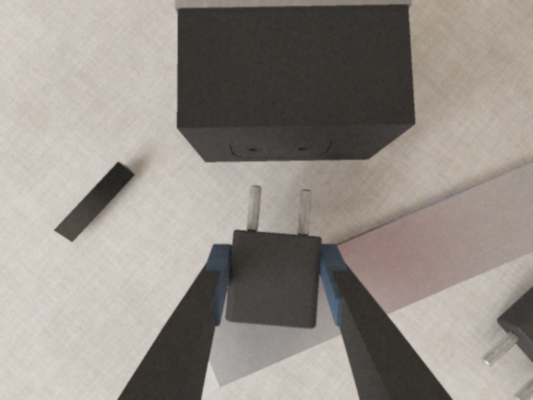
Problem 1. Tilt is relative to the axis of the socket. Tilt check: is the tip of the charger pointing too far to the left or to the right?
right

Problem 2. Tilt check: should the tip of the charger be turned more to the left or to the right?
left
